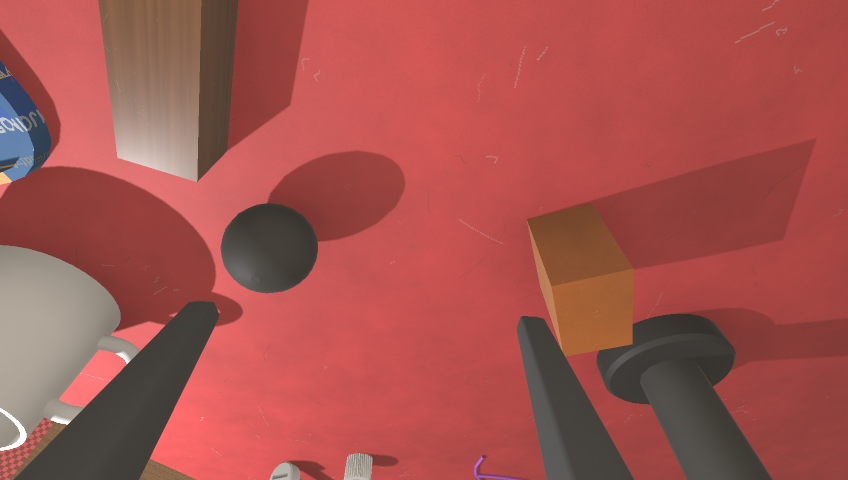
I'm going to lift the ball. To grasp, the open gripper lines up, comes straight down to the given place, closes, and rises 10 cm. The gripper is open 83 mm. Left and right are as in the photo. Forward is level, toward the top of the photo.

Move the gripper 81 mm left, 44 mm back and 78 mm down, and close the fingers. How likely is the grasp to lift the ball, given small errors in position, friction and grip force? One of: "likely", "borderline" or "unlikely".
likely
